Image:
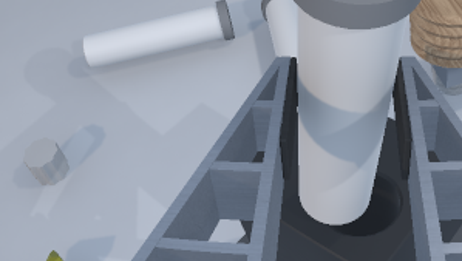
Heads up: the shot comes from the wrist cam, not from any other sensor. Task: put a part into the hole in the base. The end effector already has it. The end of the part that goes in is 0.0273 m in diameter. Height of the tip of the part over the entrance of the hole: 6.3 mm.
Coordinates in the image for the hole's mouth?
(361, 202)
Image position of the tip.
(334, 193)
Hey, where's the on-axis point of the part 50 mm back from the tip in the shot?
(341, 125)
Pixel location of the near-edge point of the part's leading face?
(339, 222)
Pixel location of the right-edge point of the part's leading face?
(366, 190)
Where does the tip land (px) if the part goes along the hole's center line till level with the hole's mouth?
(336, 202)
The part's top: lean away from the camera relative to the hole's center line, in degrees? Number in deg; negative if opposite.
-9
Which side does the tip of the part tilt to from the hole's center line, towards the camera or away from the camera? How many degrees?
away, 9°
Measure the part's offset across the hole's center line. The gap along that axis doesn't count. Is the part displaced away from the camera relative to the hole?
Yes
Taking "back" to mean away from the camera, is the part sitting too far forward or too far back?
too far back
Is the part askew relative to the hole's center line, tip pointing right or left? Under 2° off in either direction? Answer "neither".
left
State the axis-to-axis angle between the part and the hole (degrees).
12°
